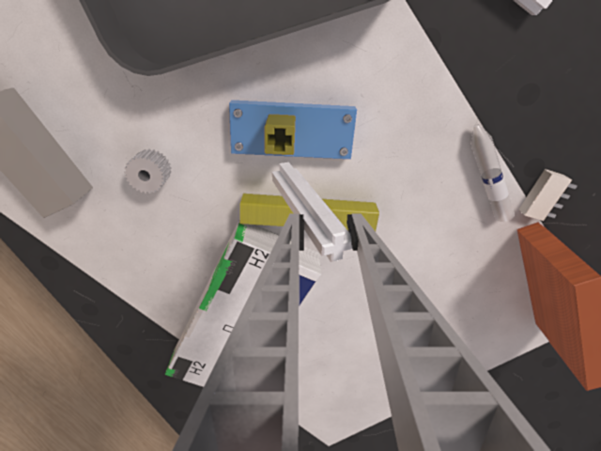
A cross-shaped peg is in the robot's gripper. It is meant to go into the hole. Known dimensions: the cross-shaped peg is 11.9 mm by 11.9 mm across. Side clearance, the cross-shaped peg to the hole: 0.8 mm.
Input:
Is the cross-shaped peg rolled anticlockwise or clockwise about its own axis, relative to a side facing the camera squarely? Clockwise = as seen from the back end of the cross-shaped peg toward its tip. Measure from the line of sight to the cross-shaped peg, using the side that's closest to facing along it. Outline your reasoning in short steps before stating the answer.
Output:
Across its tip, its midline runs from (272, 175) to (294, 172)
Square to the camera, that would run from (274, 180) to (292, 167)
So it's rolled about 32° clockwise
=> Clockwise
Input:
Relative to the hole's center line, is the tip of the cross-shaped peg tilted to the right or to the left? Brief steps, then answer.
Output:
Tip at (283, 173)
50 mm back along its center line: (326, 231)
If it were straight, that would be at (278, 227)
The difference has a component of 48.9 px to the right
At about 2.78 px/mm, that's 48.9 / 2.78 = 17.6 mm
Its back end leans asin(17.6 / 50) = 21° that way, so its tip points to the left
=> Left
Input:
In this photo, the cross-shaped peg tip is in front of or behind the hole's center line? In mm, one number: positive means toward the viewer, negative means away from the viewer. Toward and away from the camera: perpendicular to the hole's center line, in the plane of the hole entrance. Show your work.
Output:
Tip at (283, 173), hole at (279, 140)
Gap along the axis ≈ 41.5 mm
Pushed straight in, it lands at (286, 146)
Its miss has a component of 4.8 px away from the viewer
Scale that way ≈ 1.7 px/mm
Offset = 4.8 / 1.7 = 2.8 mm
=> -2.8
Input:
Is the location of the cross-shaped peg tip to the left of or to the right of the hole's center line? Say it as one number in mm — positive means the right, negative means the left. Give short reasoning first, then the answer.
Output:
Tip at (283, 173), hole at (279, 140)
Gap along the axis ≈ 41.5 mm
Pushed straight in, it lands at (286, 146)
Its miss has a component of 7.8 px to the right
Scale that way ≈ 1.76 px/mm
Offset = 7.8 / 1.76 = 4.4 mm
=> 4.4
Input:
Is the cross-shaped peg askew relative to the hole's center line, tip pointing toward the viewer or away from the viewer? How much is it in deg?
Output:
Toward, 1°
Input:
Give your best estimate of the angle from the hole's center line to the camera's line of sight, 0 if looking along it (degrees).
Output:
17°
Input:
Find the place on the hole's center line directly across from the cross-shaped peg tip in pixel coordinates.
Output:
(275, 167)
